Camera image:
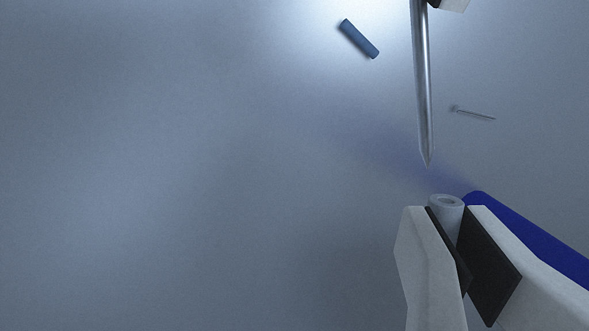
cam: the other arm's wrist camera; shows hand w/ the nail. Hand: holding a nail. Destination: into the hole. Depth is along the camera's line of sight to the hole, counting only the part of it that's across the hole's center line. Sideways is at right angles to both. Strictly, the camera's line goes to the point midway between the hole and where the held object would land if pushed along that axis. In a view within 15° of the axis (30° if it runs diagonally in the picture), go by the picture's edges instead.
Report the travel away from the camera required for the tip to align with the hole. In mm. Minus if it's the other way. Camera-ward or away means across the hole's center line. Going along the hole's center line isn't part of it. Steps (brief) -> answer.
Tip at [427, 168], hole at [446, 199]
Gap along the axis ≈ 9.0 mm
Pushed straight in, it lands at [423, 195]
Its miss has a component of 0.5 px away from the camera
Scale that way ≈ 1.21 px/mm
Offset = 0.5 / 1.21 = 0.4 mm
Answer: -0.4

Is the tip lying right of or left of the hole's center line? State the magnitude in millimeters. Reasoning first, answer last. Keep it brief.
Tip at [427, 168], hole at [446, 199]
Gap along the axis ≈ 9.0 mm
Pushed straight in, it lands at [423, 195]
Its miss has a component of 23.2 px left
Scale that way ≈ 3.54 px/mm
Offset = 23.2 / 3.54 = 6.6 mm
Answer: Left, 6.6 mm
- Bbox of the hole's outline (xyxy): [438, 196, 454, 203]
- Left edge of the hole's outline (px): [438, 198]
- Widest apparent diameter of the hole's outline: 17 px
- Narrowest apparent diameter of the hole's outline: 6 px
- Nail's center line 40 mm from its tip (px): [419, 30]
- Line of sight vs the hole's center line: 67°
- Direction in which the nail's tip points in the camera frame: [0.20, 0.93, 0.31]
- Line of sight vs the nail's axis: 68°
